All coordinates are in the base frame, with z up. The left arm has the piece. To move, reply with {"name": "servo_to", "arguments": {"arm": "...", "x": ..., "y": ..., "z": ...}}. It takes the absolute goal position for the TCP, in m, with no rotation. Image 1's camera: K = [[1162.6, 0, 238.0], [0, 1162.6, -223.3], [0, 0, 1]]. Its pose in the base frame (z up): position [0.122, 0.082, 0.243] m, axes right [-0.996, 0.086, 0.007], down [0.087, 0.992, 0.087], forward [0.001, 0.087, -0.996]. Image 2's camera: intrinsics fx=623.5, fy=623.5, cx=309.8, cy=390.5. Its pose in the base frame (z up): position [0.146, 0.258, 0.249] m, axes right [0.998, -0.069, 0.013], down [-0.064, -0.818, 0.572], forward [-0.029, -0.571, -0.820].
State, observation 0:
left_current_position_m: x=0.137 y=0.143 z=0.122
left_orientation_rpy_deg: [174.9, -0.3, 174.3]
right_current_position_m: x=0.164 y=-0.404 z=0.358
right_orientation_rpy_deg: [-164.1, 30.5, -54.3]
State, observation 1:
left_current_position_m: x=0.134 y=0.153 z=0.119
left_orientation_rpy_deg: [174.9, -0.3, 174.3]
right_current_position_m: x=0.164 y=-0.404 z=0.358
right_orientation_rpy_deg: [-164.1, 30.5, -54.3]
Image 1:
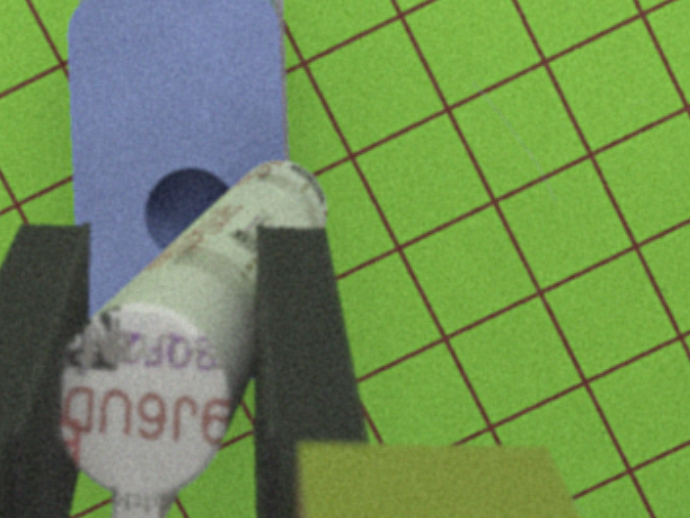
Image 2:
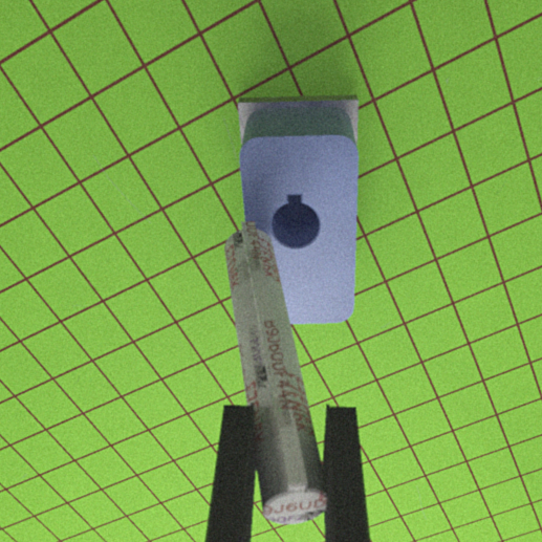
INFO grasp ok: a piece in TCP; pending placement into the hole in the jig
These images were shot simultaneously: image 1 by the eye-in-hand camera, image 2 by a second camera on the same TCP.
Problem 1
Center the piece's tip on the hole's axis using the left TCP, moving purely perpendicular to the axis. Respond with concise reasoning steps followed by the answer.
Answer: Now at x=0.134 y=0.153 z=0.119
Move by x=0.017 y=0.003 z=0.000
x: 0.134 + 0.017 = 0.151
y: 0.153 + 0.003 = 0.156
z: 0.119 + 0.000 = 0.119
So: {"name": "servo_to", "arguments": {"arm": "left", "x": 0.151, "y": 0.156, "z": 0.119}}

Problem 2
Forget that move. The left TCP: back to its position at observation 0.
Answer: {"name": "servo_to", "arguments": {"arm": "left", "x": 0.137, "y": 0.143, "z": 0.122}}

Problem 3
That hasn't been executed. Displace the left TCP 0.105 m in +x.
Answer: {"name": "servo_to", "arguments": {"arm": "left", "x": 0.239, "y": 0.153, "z": 0.119}}
